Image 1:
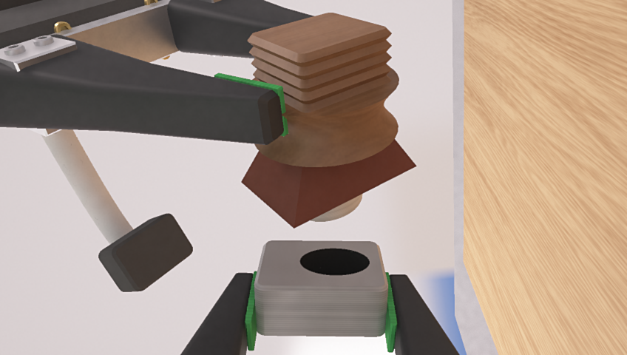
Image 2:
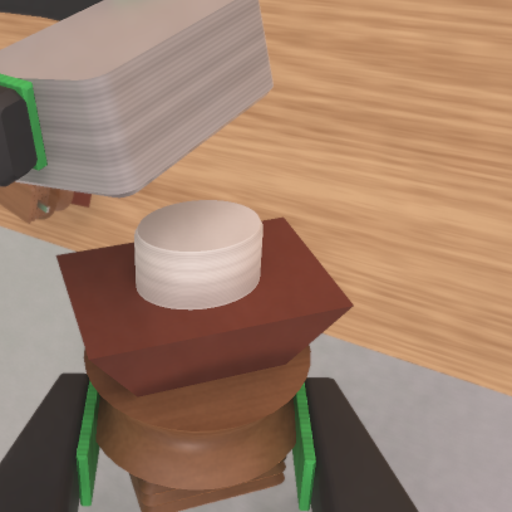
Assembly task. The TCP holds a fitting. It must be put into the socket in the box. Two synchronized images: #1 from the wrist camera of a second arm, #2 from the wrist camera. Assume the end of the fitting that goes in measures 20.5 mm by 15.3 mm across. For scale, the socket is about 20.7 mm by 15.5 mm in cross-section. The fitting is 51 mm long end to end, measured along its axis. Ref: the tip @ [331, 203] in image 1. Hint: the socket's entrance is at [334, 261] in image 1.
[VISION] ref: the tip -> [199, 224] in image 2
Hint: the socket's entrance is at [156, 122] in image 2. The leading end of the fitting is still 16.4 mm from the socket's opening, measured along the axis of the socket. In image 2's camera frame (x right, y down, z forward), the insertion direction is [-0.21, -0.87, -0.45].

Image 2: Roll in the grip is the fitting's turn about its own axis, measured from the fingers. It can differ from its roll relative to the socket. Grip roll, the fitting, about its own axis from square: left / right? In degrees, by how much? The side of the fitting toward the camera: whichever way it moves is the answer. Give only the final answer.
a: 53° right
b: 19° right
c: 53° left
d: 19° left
b
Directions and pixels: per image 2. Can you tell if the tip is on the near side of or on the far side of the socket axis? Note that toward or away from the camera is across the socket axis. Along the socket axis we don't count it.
near side
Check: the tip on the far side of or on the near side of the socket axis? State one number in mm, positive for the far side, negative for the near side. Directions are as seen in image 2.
-4.2
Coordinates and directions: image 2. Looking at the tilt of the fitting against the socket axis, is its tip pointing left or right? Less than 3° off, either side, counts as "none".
right
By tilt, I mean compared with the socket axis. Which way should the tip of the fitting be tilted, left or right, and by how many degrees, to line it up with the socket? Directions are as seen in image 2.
Left, 12 degrees
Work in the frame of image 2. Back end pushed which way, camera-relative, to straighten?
Toward the camera.
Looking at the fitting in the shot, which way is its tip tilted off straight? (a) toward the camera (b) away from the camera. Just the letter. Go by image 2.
a
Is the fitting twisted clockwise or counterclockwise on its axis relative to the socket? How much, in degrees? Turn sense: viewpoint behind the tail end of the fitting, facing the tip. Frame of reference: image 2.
counterclockwise, 36°
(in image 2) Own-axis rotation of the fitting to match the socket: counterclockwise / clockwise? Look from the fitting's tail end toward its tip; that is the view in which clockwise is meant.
clockwise
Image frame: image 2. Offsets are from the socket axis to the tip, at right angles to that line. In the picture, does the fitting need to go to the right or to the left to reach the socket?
It needs to go to the left.
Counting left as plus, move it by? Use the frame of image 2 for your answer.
2.7 mm
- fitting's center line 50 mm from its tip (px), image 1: [317, 33]
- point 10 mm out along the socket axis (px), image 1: [335, 230]
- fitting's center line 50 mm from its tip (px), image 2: [195, 452]
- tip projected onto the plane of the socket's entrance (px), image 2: [176, 127]
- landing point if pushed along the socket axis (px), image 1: [330, 252]
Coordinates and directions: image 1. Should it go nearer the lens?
Yes
